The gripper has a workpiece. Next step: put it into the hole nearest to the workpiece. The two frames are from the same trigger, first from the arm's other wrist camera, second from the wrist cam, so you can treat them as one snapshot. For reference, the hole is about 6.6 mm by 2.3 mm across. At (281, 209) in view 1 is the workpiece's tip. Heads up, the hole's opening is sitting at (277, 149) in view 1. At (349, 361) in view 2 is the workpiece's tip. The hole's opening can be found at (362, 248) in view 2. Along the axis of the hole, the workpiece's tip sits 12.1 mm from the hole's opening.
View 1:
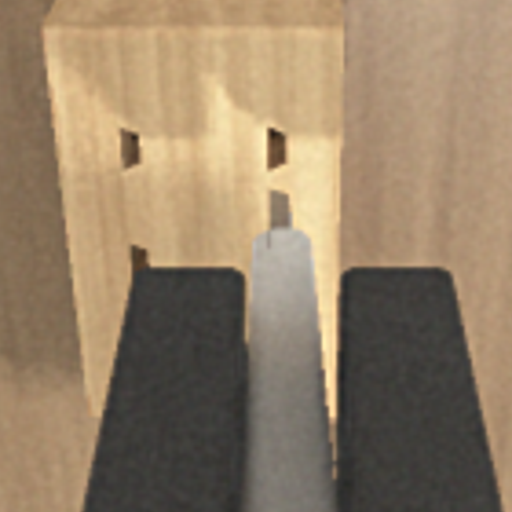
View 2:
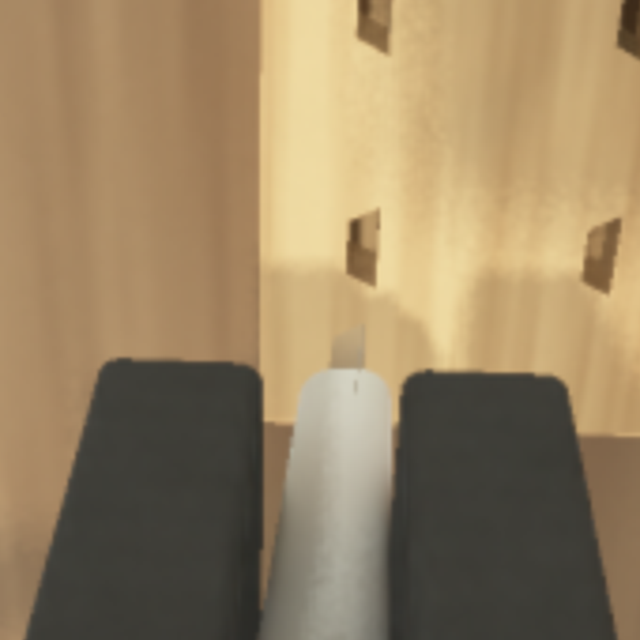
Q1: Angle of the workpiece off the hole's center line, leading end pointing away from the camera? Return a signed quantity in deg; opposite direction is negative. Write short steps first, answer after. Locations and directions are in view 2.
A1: If it were straight, the workpiece would be seen about 31° from end-on
It's seen about 32° from end-on
Its tail end leans 32 - 31 = 1° away from the camera, so its leading end points towards the camera
=> -1
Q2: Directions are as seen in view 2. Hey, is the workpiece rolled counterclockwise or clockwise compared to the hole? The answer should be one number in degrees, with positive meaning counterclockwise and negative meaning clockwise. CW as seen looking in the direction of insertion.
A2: 6
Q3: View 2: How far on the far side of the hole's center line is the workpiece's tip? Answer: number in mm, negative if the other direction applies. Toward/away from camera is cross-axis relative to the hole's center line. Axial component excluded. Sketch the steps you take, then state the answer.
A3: View 2: leading end at (349, 361), hole at (362, 248)
View 1: leading end at (281, 209), hole at (277, 149)
Let g be the gap along the axis, d the offset away from view 2's camera, and s the offset to the right in view 2
s ≈ -0.8 mm
In view 2 it looks 7.6 mm out along the axis: 0.45 g + 0.89 d + 0.01 s = 7.6
In view 1 it looks 5.9 mm out along the axis: 0.64 g - 0.77 d + 0.04 s = 5.9
Solving: g = 12.2 mm, d = 2.4 mm
=> 2.4
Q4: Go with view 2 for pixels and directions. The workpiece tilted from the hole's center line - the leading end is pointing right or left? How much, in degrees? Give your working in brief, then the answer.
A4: Leading end at (349, 361)
20 mm back along its center line: (334, 547)
If it were straight, that would be at (345, 544)
The difference has a component of 11.6 px left
At about 17.59 px/mm, that's 11.6 / 17.59 = 0.7 mm
Its tail end leans asin(0.7 / 20) = 2° that way, so its leading end points right
=> 2° right
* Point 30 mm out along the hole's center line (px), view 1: (271, 389)
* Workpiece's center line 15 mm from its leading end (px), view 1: (285, 336)
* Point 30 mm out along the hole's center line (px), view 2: (359, 488)
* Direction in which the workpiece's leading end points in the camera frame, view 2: [0.08, -0.60, 0.80]
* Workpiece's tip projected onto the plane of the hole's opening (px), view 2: (351, 277)
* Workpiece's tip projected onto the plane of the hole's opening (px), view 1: (282, 132)
